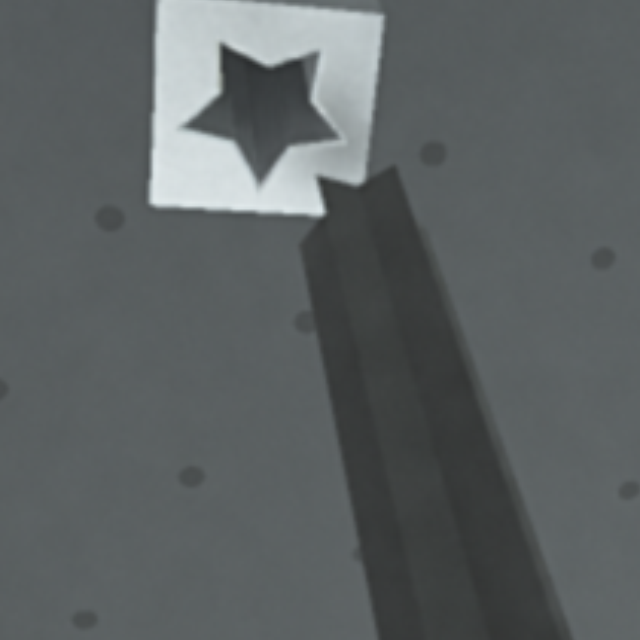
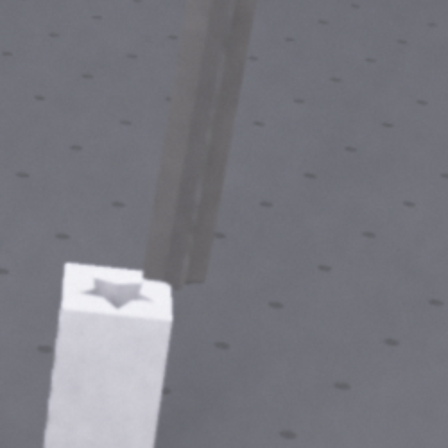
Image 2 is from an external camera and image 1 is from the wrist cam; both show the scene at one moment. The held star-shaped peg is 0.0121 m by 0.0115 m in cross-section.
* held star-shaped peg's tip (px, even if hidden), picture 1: (360, 215)
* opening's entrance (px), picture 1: (265, 111)
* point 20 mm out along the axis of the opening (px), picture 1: (278, 202)
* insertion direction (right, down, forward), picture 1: [-0.23, -0.50, 0.83]
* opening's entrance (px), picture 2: (117, 291)
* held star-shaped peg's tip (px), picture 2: (170, 278)
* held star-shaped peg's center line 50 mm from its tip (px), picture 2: (216, 16)
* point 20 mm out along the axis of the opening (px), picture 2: (130, 192)
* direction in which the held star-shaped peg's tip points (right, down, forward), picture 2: [-0.11, 0.89, 0.45]
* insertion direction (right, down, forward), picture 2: [-0.09, 0.90, 0.43]
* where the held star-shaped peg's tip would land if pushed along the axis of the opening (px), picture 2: (165, 311)
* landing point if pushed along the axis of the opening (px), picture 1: (352, 184)
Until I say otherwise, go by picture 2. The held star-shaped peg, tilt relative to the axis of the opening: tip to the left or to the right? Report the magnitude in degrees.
left, 1°
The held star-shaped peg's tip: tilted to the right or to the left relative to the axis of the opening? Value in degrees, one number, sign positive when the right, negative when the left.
-1
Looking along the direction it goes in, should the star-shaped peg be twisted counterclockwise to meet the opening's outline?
No.
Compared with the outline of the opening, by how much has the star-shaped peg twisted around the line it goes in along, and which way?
Anticlockwise, 12°.
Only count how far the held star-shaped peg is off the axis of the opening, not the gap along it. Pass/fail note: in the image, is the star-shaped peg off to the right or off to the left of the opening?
Off to the right
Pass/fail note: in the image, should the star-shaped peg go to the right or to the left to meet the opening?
To the left
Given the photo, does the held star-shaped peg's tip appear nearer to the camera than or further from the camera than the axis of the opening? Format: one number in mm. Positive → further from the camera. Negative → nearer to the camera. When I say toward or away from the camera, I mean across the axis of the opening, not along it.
-6
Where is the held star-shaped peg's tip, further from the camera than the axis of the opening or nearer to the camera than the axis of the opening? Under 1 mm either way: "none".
nearer
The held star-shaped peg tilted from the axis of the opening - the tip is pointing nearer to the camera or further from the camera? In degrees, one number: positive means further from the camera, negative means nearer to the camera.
1
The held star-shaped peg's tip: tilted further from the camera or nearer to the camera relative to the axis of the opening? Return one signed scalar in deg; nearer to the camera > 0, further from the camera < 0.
-1
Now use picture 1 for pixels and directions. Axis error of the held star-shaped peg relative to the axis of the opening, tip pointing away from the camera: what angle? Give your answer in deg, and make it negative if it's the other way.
-1
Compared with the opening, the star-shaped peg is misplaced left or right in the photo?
Right
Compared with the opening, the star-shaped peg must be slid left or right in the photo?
Left
